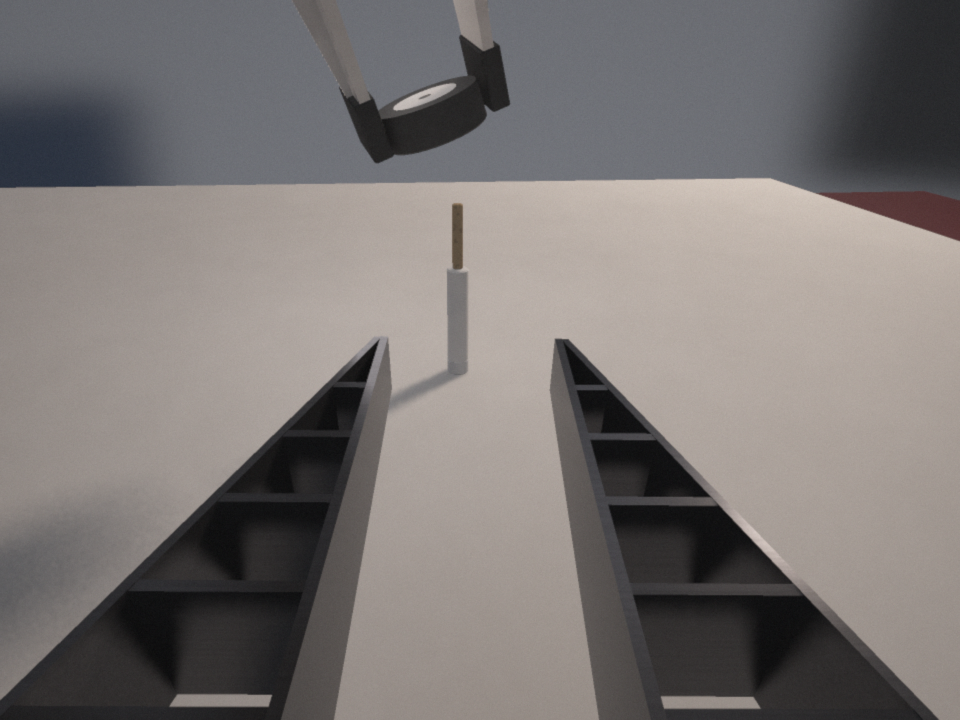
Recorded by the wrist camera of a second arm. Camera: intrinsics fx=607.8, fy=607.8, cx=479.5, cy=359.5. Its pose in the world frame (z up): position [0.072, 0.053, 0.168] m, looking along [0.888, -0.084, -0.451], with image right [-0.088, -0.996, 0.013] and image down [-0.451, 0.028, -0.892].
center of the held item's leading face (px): (437, 133)
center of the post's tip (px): (457, 203)
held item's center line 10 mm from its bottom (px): (428, 108)
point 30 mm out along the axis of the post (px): (457, 128)
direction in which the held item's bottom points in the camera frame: [0.31, 0.78, 0.54]
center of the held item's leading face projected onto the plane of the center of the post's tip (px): (438, 206)
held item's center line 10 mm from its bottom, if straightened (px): (437, 106)

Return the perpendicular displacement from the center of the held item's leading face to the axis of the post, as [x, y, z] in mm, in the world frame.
[4.2, -7.9, 0.0]

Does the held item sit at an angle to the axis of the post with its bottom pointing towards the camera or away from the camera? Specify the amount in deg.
7° away

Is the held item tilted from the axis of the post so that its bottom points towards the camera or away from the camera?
away

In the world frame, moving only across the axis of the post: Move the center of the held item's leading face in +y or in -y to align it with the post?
-y

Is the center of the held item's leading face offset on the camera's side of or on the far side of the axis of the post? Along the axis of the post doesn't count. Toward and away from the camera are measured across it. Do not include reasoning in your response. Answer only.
camera's side

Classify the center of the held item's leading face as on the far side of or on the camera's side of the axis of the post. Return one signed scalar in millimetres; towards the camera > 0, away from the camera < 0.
4.5

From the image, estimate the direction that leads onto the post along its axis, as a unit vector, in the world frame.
[0.00, 0.00, -1.00]

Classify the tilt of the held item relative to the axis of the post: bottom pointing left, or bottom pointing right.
right

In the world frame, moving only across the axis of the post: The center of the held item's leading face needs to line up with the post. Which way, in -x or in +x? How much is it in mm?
4.2 mm +x
